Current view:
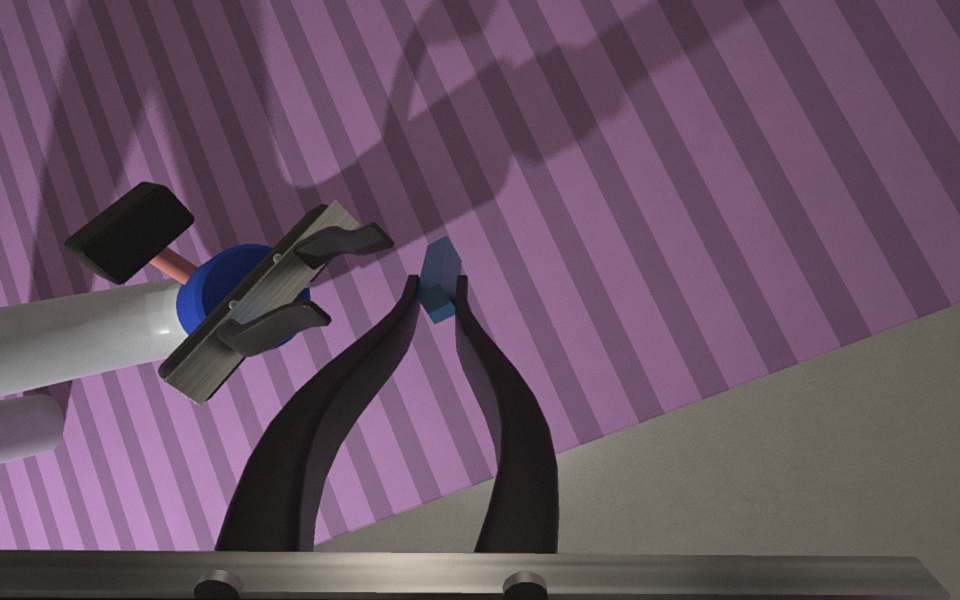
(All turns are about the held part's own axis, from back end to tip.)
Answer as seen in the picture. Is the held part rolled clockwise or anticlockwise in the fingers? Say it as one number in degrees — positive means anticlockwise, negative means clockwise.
29

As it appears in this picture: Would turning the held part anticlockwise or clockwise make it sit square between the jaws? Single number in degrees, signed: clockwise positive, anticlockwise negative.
29

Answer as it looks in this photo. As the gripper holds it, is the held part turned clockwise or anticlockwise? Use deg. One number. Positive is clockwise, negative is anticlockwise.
-29

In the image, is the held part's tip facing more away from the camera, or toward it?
away
